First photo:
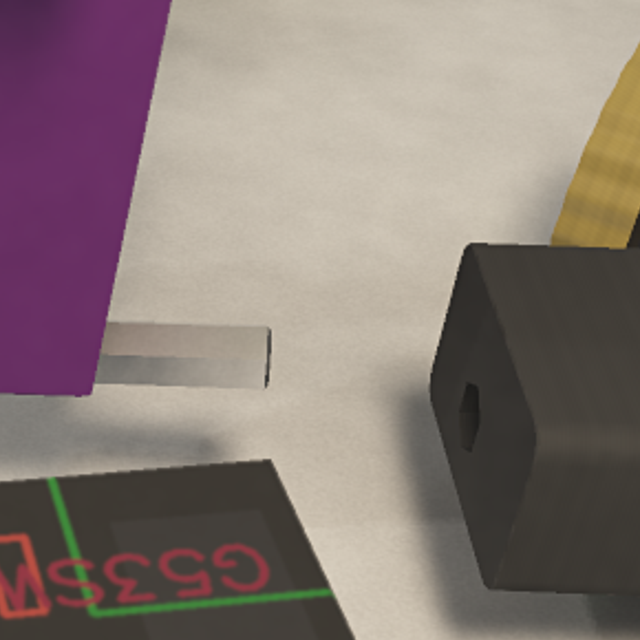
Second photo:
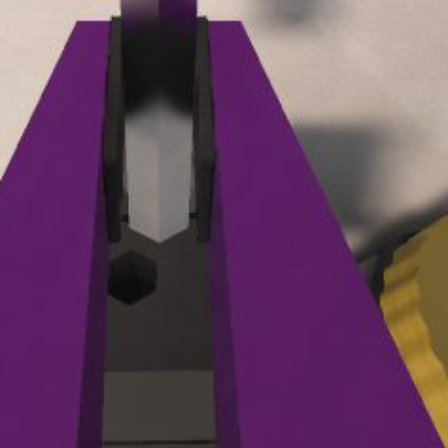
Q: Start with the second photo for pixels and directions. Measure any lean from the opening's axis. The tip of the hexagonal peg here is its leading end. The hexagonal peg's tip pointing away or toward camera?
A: toward
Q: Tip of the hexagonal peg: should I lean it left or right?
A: Right.
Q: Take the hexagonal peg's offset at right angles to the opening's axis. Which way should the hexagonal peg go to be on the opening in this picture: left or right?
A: left
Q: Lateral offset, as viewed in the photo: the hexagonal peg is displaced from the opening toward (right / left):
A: Right
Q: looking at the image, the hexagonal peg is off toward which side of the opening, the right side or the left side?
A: the right side
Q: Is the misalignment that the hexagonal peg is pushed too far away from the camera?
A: No
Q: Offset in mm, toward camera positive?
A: 5 mm
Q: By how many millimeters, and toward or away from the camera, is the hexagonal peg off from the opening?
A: 5 mm toward the camera.
